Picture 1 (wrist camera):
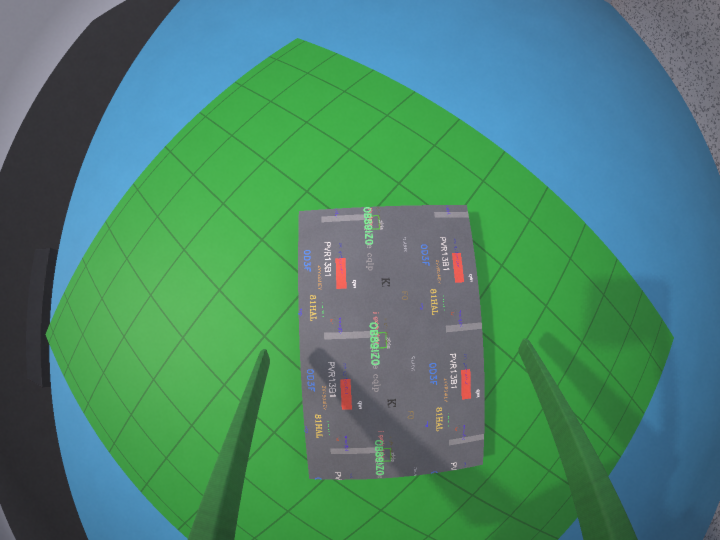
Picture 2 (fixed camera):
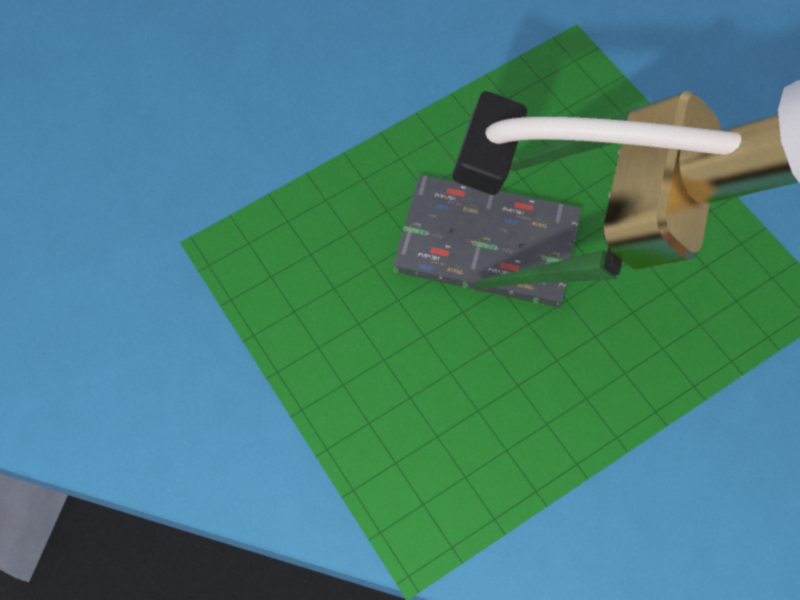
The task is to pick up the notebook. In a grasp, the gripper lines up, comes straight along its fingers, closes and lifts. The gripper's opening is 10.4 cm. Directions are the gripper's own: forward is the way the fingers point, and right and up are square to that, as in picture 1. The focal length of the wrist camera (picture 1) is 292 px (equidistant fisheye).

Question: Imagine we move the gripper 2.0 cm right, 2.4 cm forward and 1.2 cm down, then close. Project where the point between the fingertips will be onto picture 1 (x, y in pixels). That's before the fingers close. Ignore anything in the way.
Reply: (434, 329)

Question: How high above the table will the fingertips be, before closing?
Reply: 0.4 cm

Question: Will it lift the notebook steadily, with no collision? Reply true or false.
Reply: false
